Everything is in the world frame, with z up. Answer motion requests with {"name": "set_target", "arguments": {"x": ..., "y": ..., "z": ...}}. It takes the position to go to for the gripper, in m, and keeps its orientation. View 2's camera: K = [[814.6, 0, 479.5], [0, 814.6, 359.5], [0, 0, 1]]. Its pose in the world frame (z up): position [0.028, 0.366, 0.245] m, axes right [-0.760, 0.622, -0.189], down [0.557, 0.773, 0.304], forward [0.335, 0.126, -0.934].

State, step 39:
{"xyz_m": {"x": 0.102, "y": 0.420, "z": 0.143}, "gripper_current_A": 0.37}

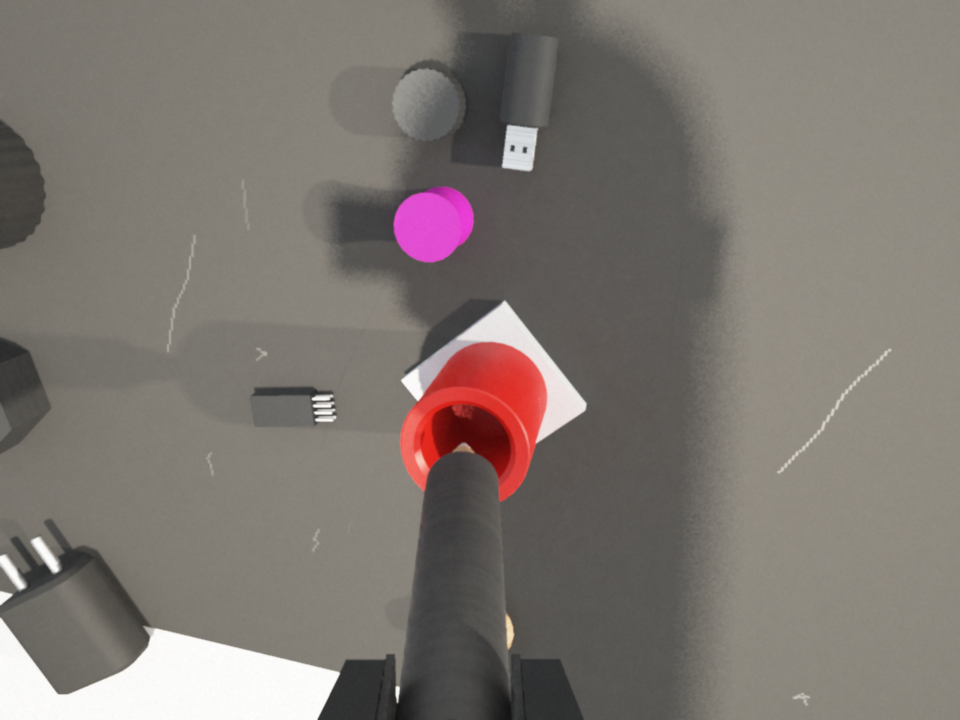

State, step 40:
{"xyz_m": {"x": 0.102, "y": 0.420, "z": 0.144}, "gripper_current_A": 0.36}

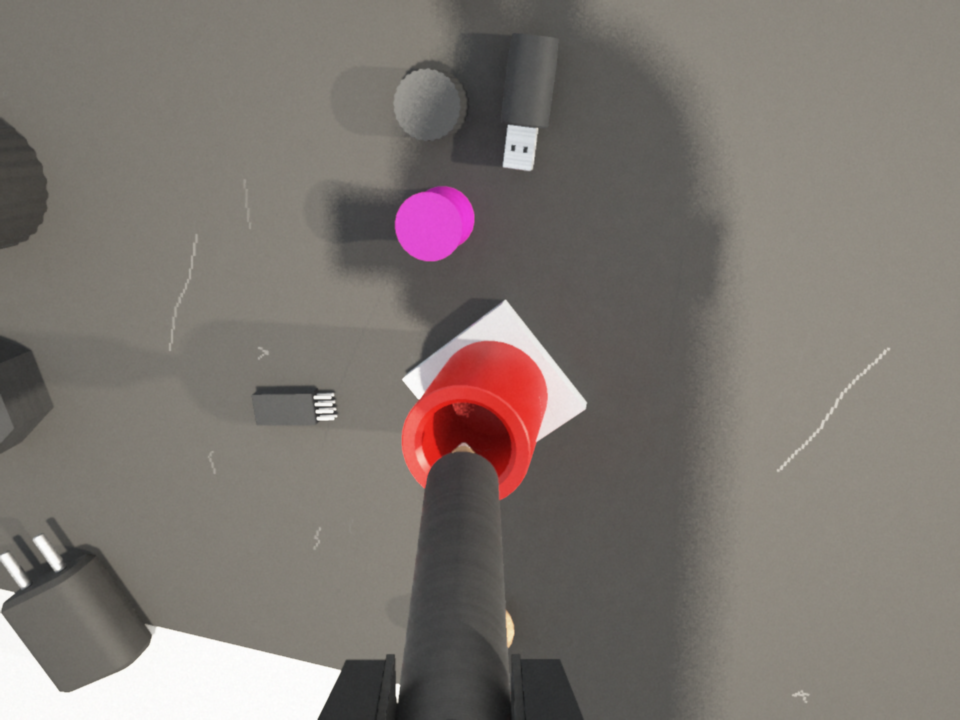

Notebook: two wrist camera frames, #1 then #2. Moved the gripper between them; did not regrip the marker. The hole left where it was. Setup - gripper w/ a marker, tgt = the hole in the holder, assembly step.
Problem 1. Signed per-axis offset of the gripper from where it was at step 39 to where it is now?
{"x": 0.000, "y": 0.000, "z": 0.001}

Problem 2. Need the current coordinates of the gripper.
{"x": 0.102, "y": 0.420, "z": 0.144}

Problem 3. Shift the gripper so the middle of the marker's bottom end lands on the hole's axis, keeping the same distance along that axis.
{"name": "set_target", "arguments": {"x": 0.103, "y": 0.421, "z": 0.144}}
